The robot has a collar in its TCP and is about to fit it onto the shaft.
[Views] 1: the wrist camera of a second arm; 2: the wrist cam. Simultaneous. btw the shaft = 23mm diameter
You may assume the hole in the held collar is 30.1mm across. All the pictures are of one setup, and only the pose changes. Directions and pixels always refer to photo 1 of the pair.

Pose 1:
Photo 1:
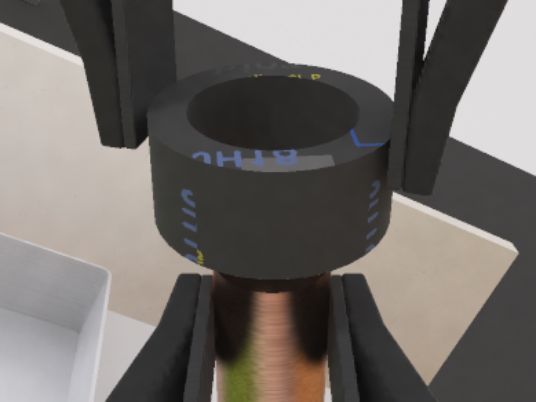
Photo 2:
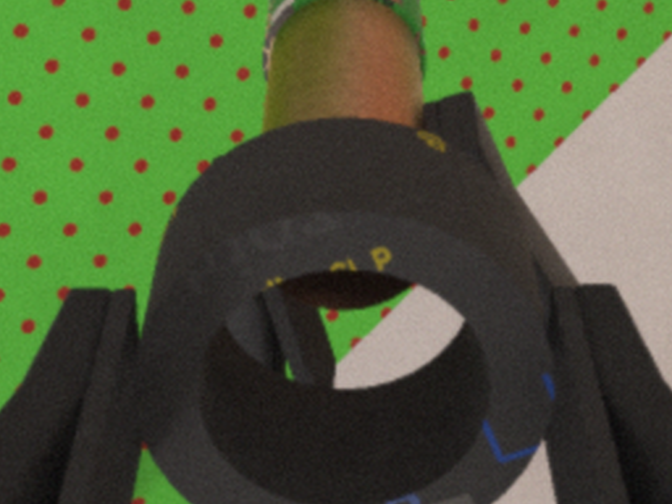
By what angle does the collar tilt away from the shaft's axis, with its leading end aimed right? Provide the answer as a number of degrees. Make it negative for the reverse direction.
0

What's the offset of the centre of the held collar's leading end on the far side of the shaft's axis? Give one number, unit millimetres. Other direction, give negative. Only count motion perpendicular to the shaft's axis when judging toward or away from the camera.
0

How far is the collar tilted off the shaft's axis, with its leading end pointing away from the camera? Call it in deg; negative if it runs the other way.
0
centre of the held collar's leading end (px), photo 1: [272, 207]
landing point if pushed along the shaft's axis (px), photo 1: [271, 254]
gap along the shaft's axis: 11 mm

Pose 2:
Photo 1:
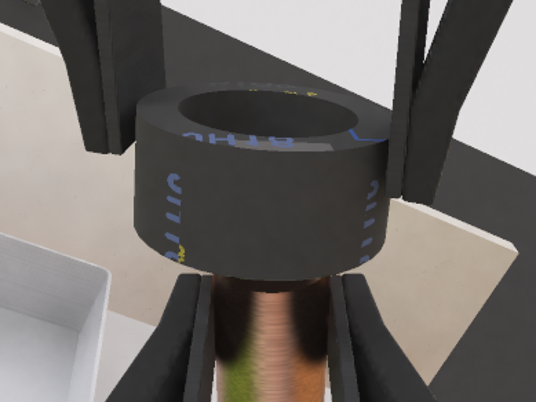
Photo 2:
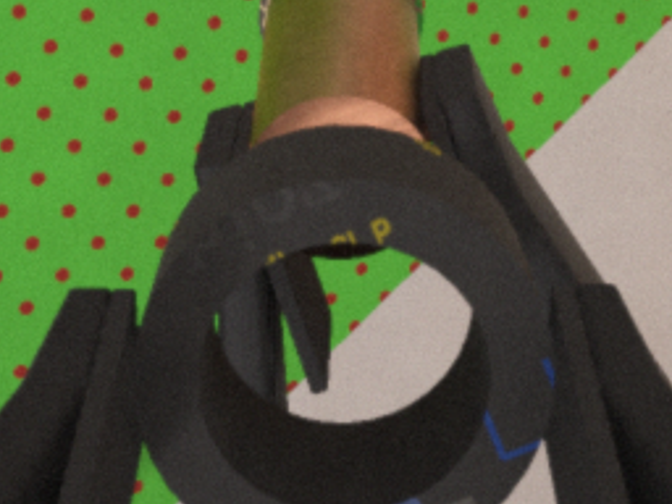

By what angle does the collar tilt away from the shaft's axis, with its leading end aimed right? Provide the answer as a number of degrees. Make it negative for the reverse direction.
-4

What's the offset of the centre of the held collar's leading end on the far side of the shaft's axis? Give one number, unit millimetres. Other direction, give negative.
-9

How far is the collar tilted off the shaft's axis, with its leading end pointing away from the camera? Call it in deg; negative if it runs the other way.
-11
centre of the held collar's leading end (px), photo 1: [259, 222]
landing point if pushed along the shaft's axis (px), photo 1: [260, 282]
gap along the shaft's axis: 13 mm
